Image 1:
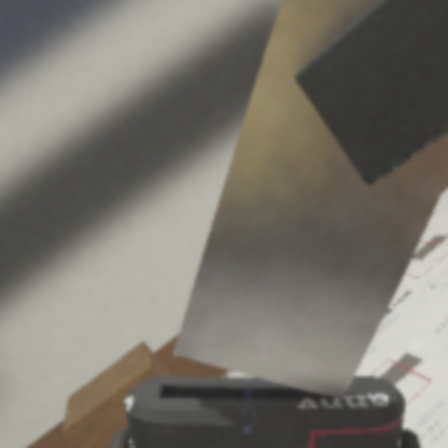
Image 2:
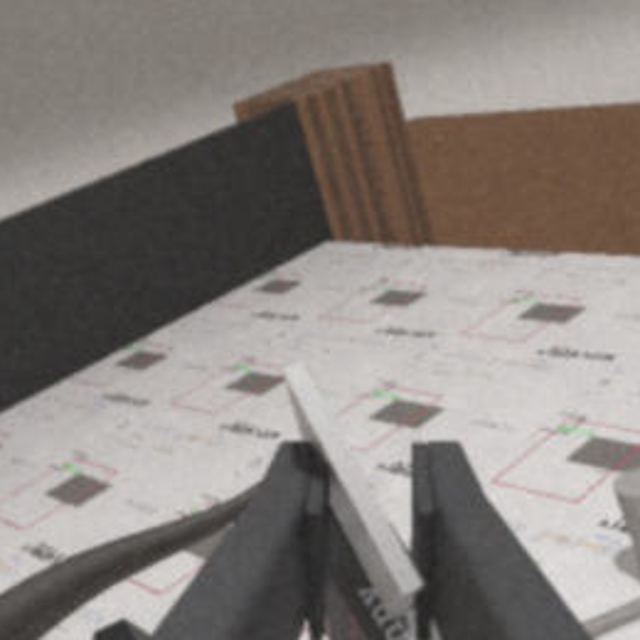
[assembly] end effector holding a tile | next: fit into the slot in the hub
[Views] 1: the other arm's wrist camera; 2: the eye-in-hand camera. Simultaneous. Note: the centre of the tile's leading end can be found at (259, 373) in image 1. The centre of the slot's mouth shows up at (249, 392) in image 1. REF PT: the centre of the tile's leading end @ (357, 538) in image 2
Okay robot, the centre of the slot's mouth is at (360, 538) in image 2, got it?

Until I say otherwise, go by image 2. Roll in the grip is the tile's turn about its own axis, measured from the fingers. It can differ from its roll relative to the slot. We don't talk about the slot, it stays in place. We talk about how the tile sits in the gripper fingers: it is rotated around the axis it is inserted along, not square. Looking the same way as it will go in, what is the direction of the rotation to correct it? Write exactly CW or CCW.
CW

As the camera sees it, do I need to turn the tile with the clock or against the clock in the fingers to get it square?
with

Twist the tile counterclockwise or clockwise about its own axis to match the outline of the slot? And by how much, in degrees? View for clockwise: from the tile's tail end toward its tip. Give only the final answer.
Counterclockwise, 2°

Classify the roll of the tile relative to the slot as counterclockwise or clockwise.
Clockwise

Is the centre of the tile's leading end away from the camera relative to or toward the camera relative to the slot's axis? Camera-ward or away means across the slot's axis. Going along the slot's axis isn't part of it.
Toward

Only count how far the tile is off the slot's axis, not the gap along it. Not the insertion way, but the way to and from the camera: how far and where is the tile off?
3 mm too close to the camera

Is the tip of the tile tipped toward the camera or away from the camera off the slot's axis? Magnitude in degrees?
Away, 19°
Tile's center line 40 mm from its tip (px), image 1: (328, 200)
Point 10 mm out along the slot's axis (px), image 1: (248, 351)
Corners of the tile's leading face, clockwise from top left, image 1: (176, 344), (340, 389), (341, 399), (173, 354)
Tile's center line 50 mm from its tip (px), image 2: (353, 504)
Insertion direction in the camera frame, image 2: [0.03, 0.57, 0.82]
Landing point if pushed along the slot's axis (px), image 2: (358, 550)
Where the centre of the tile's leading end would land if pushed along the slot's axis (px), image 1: (259, 396)

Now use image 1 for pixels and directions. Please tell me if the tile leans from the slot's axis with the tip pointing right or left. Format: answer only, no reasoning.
Left

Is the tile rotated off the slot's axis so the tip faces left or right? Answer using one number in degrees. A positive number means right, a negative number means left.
-17
